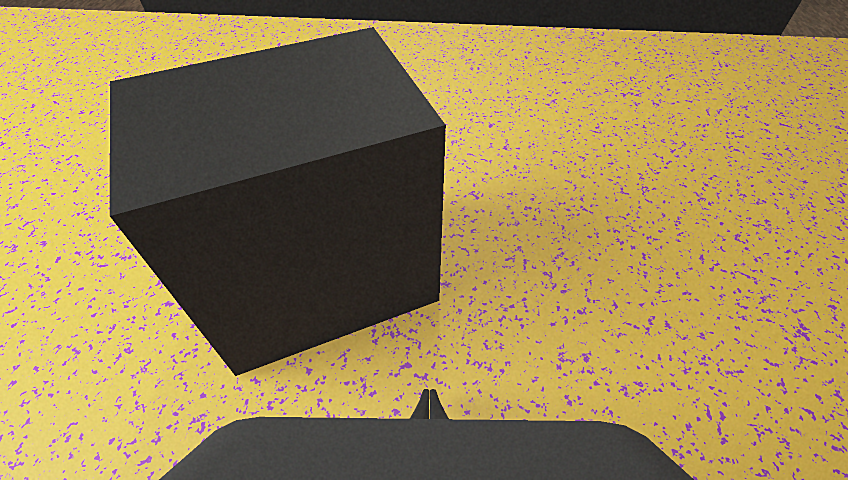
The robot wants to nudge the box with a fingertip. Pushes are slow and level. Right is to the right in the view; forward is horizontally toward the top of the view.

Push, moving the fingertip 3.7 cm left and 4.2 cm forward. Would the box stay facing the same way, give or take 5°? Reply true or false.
true

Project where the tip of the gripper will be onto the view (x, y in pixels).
[338, 295]

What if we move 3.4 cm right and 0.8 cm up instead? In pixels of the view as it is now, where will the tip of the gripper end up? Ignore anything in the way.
[531, 387]

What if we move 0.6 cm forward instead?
[429, 380]
